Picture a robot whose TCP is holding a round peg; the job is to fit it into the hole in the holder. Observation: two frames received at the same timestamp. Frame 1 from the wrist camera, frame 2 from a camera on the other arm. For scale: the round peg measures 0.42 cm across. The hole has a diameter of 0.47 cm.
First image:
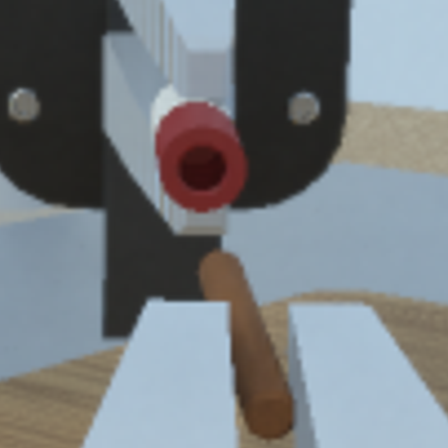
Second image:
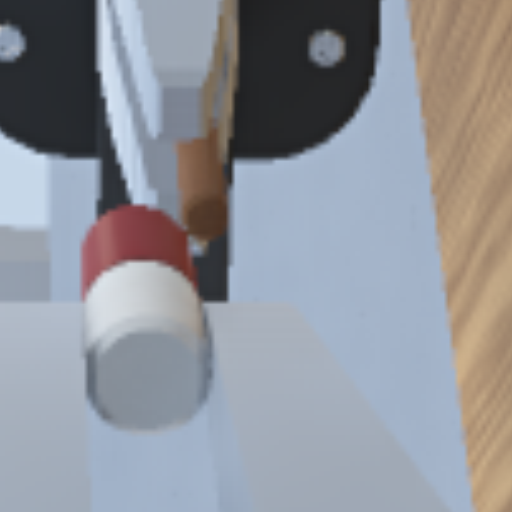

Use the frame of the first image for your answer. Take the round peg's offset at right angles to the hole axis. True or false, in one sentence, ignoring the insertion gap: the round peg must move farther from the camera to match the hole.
False, it must not move farther from the camera.

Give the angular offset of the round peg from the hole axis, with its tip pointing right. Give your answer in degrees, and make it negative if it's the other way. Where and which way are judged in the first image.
-1.9

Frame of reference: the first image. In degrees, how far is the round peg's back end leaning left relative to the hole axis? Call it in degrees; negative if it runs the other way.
-1.9

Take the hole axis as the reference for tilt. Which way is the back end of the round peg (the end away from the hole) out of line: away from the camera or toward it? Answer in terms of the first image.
Away from the camera
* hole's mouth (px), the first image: x=202, y=169
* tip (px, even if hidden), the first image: x=220, y=269
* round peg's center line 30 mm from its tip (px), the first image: x=262, y=391
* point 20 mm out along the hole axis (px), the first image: x=216, y=222
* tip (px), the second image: x=205, y=218
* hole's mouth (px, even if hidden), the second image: x=135, y=258
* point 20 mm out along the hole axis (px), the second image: x=127, y=184
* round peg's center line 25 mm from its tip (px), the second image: x=197, y=150
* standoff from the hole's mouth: 13.4 mm
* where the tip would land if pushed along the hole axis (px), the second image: x=216, y=270
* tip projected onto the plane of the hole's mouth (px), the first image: x=210, y=231

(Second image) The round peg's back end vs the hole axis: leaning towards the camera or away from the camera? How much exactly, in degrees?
away, 2.8°

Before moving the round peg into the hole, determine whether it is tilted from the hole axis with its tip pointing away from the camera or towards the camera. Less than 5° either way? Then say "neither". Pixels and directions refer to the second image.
neither
